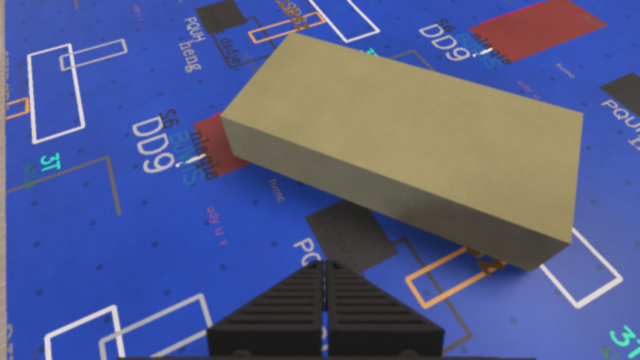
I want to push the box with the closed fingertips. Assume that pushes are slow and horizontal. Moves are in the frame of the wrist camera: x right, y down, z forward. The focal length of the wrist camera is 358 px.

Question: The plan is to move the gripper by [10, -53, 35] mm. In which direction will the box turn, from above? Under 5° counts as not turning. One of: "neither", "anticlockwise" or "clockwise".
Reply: clockwise
